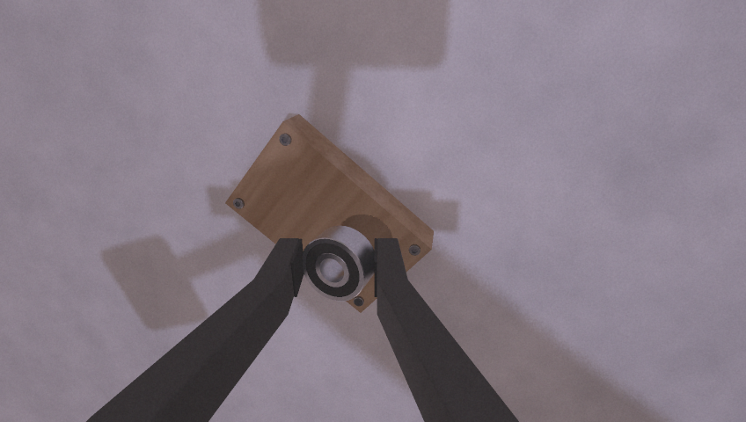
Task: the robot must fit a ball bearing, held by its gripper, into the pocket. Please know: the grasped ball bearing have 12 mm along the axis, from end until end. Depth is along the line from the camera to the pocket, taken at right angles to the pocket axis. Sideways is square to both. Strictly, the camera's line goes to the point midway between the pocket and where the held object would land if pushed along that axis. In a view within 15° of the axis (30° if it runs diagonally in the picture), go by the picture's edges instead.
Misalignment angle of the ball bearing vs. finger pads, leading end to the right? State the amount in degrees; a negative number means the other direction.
21
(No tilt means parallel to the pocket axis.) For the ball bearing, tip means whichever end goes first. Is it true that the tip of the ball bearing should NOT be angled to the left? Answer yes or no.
no
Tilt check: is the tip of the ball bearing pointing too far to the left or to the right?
right
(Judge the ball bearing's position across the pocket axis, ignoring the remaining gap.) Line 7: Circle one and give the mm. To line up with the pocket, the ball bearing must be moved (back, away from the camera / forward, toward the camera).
Back, away from the camera, 8.7 mm
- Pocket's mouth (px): (364, 240)
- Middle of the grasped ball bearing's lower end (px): (345, 256)
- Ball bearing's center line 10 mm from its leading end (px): (333, 268)
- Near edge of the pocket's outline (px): (375, 218)
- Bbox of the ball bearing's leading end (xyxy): [316, 225, 376, 285]
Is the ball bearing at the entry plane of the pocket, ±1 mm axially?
No
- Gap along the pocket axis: 32.2 mm
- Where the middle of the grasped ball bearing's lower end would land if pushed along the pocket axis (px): (363, 222)
